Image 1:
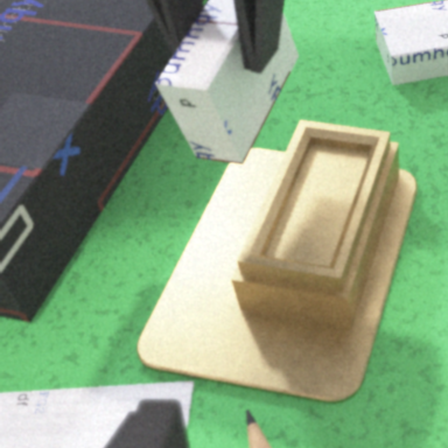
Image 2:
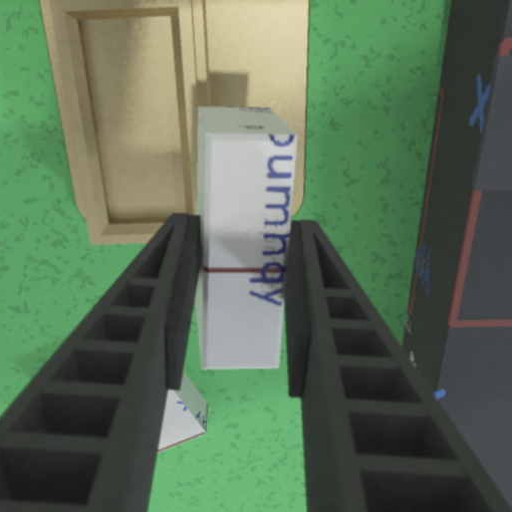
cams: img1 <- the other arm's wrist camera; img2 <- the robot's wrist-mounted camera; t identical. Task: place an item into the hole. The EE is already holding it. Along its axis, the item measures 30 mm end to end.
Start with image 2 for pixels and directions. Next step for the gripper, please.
Swing the item's tail end 4° to the left and 8° further from the camera, pivoting on its leading end. Twist it 4° anticlockwise, as seen from its tail end. Shift the item 23 mm to the left and 5 mm nearer to the camera. Then slide it straight in.

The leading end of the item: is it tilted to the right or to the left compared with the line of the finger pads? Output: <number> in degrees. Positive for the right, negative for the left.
-7
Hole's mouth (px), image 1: (318, 192)
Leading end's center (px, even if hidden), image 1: (250, 107)
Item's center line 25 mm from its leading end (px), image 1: (221, 39)
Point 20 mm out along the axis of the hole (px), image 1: (311, 141)
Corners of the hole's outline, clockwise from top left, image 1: (310, 131), (372, 140), (328, 261), (258, 250)
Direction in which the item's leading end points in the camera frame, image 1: [0.13, 0.61, 0.78]
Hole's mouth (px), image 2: (135, 132)
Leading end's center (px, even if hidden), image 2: (230, 208)
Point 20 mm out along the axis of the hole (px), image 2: (120, 162)
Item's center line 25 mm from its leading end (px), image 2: (243, 252)
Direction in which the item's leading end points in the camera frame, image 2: [-0.08, -0.41, 0.91]
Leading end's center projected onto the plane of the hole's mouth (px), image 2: (230, 175)
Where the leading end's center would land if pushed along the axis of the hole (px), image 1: (261, 154)
